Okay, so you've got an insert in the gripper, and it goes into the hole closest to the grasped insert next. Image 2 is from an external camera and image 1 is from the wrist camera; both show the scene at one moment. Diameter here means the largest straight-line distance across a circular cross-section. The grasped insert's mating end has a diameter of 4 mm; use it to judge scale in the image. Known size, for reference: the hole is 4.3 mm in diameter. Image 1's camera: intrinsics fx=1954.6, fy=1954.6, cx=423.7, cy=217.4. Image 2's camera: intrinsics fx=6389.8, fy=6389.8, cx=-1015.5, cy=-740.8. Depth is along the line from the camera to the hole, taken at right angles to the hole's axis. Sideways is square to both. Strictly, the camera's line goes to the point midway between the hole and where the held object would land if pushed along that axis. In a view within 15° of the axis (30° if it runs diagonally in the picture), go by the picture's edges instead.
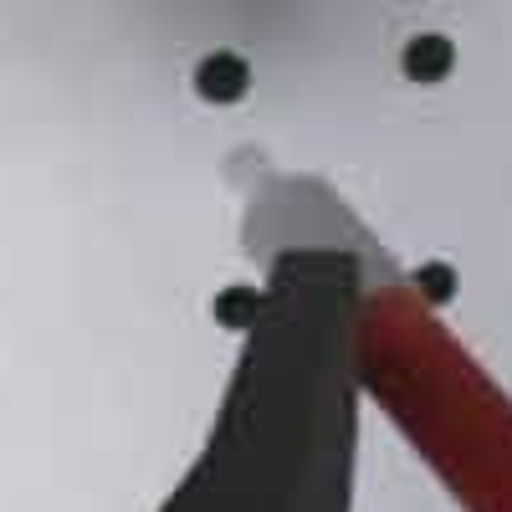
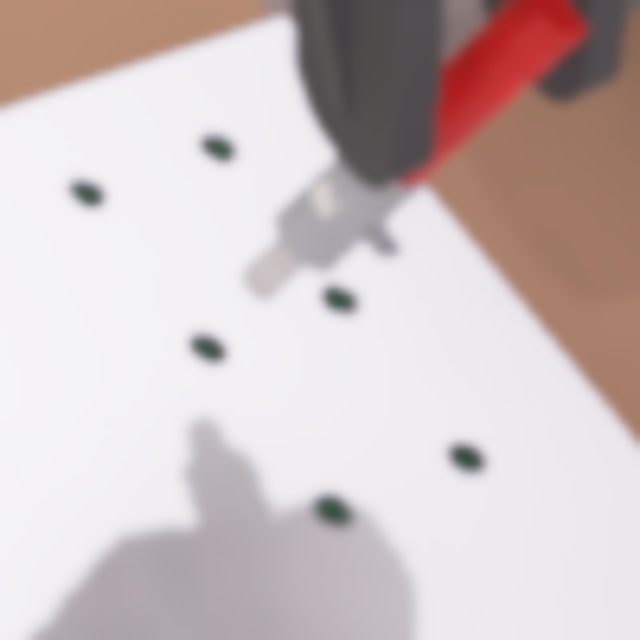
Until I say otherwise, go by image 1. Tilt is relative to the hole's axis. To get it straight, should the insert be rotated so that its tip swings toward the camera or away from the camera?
Away from the camera
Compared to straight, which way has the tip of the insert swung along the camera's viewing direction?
Toward the camera
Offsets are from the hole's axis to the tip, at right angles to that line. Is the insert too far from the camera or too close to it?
Too far from the camera, by 1.9 mm.
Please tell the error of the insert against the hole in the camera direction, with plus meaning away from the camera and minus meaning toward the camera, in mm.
+1.9 mm
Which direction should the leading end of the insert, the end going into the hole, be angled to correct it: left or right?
right
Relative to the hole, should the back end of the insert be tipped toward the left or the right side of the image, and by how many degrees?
Toward the left side, 15 degrees
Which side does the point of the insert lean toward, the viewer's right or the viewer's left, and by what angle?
The viewer's left, 15°
